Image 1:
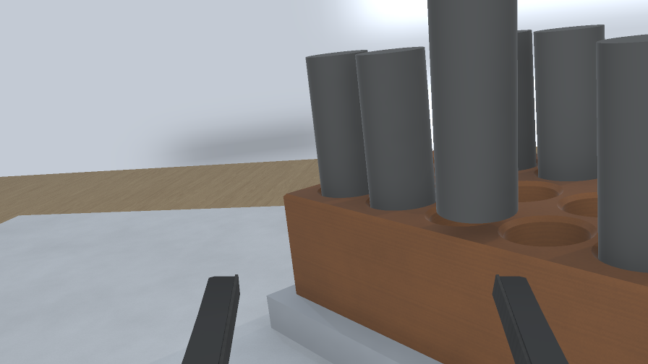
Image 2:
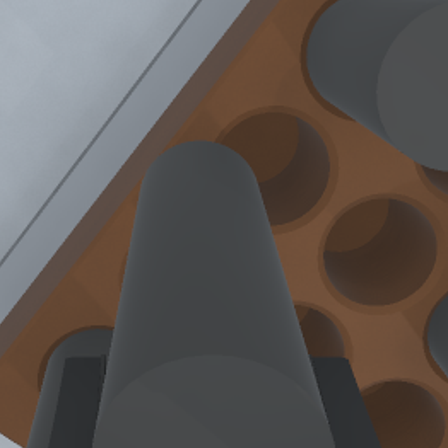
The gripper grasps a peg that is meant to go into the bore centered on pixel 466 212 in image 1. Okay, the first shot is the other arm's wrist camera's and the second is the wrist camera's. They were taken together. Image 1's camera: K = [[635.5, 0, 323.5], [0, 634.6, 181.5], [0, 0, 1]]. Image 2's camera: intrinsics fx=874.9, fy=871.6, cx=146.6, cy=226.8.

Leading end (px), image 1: [476, 209]
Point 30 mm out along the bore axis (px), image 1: [462, 144]
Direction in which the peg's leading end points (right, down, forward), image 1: [0.09, 0.95, 0.29]
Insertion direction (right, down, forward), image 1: [0.11, 0.96, 0.24]
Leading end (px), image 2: [199, 199]
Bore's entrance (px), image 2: [272, 171]
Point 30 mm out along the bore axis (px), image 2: [290, 199]
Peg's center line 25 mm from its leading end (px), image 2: [200, 229]
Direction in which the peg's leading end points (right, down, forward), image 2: [0.04, -0.31, 0.95]
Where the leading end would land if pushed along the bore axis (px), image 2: [197, 191]
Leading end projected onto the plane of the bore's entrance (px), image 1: [477, 228]
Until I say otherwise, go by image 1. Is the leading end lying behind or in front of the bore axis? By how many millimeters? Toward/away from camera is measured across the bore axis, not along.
20 mm in front
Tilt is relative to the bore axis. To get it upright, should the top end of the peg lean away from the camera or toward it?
away
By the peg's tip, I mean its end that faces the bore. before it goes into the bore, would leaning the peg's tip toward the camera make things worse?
no
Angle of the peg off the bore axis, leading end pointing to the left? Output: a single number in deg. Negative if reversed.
2
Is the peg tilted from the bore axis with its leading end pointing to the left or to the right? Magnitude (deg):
2 deg left
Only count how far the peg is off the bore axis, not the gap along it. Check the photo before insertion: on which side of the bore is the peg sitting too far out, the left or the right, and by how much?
The right, 4 mm
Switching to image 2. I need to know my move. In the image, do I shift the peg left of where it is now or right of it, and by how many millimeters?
Right of it, 20 mm
